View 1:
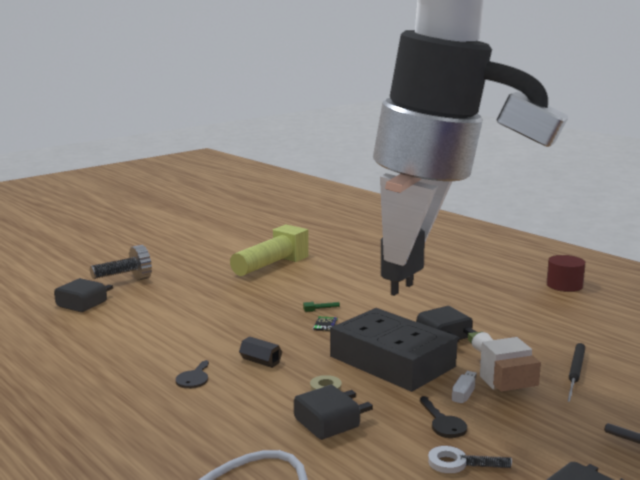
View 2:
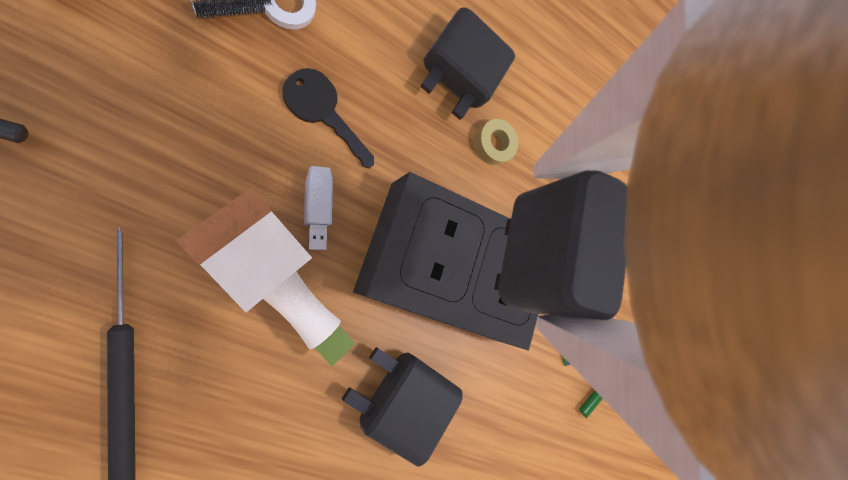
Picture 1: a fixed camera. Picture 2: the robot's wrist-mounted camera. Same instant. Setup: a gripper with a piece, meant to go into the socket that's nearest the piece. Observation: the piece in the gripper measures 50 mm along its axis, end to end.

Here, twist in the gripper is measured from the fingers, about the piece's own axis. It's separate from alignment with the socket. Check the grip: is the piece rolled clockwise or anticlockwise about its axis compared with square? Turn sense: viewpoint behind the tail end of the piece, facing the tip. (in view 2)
Clockwise

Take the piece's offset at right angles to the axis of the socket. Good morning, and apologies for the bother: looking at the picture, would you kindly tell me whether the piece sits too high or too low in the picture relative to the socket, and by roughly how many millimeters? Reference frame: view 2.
Too low, by 4.3 mm

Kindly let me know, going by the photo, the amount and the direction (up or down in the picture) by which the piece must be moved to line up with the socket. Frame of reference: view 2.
Up, 4.3 mm

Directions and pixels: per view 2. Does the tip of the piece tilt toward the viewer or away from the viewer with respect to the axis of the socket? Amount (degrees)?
0.2° away

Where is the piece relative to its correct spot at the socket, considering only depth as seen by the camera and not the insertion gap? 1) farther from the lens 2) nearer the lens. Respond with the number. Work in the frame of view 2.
1

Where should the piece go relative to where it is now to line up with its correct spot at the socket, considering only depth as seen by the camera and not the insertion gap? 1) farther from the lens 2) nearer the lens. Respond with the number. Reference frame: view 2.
2

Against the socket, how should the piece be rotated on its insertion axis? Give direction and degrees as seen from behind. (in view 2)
Clockwise 4.7°

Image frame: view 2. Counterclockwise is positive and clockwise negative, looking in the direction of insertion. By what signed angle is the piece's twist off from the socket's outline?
+4.7°
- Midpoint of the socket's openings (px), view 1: [407, 338]
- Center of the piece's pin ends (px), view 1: [402, 290]
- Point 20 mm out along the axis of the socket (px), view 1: [407, 316]
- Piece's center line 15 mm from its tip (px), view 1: [402, 273]
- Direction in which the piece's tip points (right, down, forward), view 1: [0.02, 0.94, 0.35]
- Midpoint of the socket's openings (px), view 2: [444, 249]
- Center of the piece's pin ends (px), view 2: [504, 255]
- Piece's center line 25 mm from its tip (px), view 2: [545, 250]
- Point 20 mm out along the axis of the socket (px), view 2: [463, 247]
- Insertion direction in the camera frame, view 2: [-0.38, 0.07, 0.92]
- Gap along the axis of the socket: 40.8 mm
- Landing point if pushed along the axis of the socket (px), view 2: [457, 257]
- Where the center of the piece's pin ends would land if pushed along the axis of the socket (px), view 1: [400, 334]

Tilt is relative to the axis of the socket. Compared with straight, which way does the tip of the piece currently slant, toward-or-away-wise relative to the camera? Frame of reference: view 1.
Away from the camera

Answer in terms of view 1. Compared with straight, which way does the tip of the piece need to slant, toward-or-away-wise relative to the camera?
Toward the camera

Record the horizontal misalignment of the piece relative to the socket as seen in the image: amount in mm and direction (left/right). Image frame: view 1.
5.3 mm left

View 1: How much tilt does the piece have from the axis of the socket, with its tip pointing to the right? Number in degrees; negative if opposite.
0.4
